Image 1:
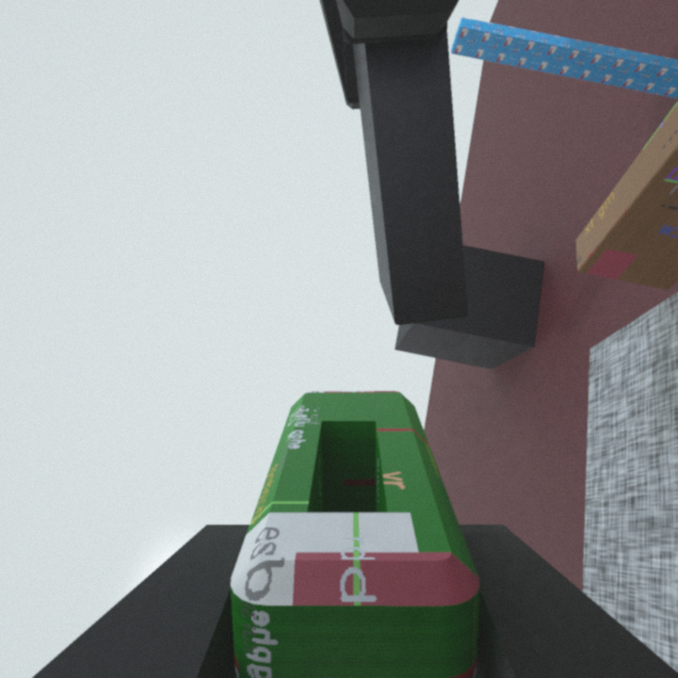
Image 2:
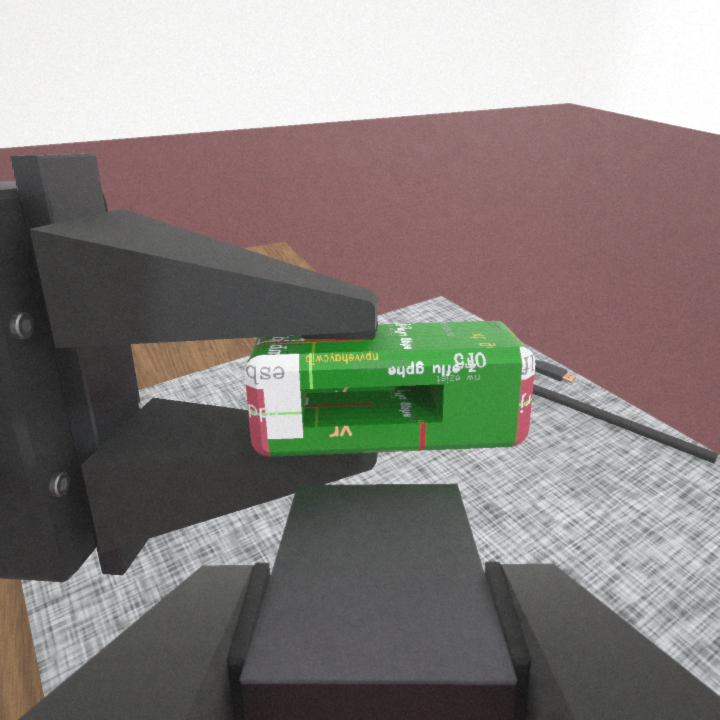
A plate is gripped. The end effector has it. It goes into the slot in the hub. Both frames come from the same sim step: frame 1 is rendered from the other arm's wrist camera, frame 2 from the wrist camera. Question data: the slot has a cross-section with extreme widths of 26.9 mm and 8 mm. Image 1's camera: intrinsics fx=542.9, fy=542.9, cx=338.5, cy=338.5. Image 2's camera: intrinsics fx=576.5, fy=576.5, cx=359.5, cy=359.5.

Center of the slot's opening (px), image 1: (348,457)
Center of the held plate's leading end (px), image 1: (415,296)
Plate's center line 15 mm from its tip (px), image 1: (401,159)
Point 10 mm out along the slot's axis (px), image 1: (347,378)
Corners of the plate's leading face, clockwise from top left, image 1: (379,282), (428,276), (468,317), (395,326)
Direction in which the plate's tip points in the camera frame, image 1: [0.13, 0.96, 0.25]
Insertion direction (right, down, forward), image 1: [0.01, 0.98, 0.19]
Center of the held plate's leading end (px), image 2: (377,502)
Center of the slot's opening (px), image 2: (372,406)
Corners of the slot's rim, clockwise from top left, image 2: (300,389), (443,384), (442,422), (302,427)
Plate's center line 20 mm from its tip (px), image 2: (377,578)
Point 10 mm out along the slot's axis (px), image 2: (376,430)
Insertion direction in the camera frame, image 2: [-0.04, -0.35, 0.94]
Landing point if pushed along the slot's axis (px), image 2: (369,443)
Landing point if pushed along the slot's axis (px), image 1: (412,459)
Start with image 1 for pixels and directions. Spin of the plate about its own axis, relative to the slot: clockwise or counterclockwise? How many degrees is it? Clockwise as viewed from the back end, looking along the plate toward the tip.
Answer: 0.0 degrees
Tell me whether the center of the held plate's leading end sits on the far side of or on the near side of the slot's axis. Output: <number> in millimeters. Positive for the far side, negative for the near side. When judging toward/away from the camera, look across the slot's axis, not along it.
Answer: -0.2
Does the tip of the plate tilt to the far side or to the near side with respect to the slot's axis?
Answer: Far side
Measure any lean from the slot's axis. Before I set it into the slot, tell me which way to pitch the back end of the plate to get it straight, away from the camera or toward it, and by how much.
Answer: Away from the camera by 4.4°
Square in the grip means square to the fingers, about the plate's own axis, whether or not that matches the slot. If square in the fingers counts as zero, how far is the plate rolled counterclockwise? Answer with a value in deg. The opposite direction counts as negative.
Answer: +0.1
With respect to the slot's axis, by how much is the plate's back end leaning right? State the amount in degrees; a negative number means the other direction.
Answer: -6.4
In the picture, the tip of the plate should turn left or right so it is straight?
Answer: left
